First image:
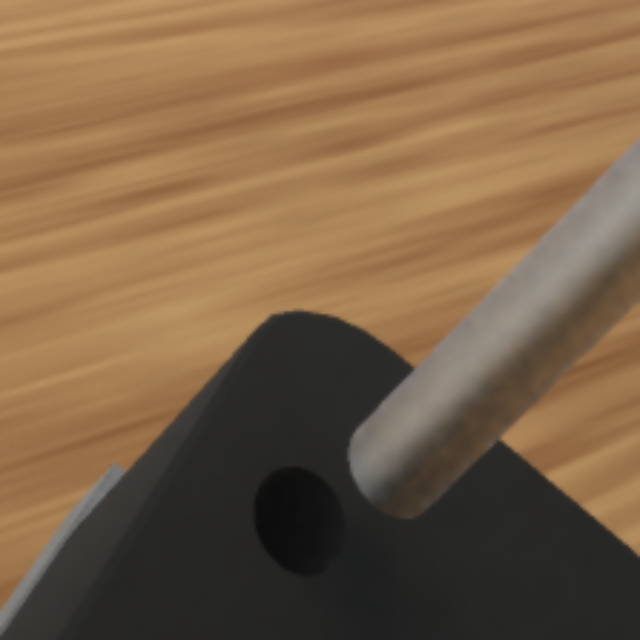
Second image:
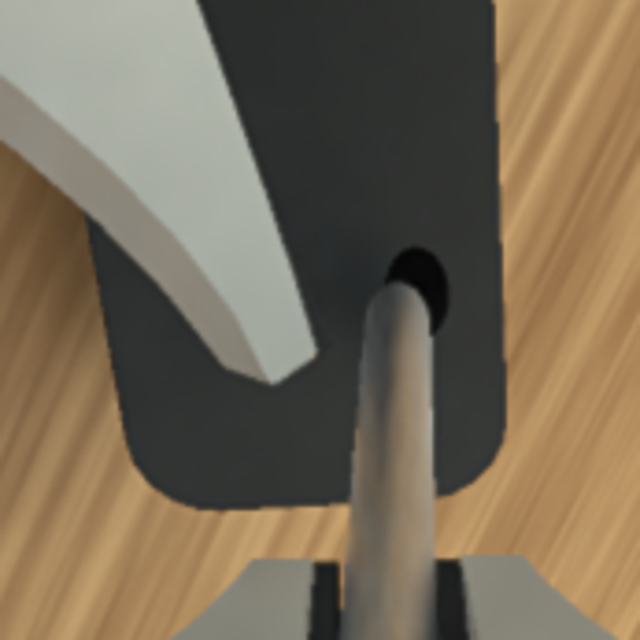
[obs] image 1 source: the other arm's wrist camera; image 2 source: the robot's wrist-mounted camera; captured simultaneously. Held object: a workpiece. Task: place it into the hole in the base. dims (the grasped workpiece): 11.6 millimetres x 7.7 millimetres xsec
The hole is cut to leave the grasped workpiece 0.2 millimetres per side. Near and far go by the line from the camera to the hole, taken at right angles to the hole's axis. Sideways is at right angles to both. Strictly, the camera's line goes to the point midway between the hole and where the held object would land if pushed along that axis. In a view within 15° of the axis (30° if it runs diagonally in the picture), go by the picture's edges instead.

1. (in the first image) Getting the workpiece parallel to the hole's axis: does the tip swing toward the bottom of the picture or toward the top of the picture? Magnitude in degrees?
0 degrees
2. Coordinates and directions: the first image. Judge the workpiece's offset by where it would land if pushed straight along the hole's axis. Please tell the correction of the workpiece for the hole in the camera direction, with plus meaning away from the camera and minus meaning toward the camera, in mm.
-2.2 mm
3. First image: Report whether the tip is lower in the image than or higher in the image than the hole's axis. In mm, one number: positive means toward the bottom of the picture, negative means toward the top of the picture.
2.1
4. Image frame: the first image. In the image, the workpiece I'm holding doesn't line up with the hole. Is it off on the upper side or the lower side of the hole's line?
lower
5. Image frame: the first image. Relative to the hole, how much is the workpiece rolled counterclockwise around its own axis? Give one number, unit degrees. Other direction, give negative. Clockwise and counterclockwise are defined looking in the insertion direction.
-3
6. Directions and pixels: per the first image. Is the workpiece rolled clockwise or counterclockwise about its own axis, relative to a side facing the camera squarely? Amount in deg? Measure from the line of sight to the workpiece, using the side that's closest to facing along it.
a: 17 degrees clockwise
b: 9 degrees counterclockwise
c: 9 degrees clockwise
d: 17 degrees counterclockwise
b
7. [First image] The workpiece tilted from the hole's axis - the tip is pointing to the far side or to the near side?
near side
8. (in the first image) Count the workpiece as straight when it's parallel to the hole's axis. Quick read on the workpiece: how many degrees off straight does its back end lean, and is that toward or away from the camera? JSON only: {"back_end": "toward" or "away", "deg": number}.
{"back_end": "away", "deg": 3}
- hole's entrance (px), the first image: (300, 519)
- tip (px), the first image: (392, 467)
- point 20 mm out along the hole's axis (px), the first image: (464, 355)
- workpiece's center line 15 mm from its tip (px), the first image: (522, 337)
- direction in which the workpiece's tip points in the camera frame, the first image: [-0.59, 0.68, 0.44]
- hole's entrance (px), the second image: (417, 294)
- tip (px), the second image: (397, 329)
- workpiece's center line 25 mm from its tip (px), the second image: (394, 423)
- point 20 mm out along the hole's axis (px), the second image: (417, 351)
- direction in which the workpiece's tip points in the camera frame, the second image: [0.01, -0.52, 0.86]
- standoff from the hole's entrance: 7.8 mm
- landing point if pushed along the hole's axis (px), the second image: (397, 308)
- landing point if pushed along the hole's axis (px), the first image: (331, 528)
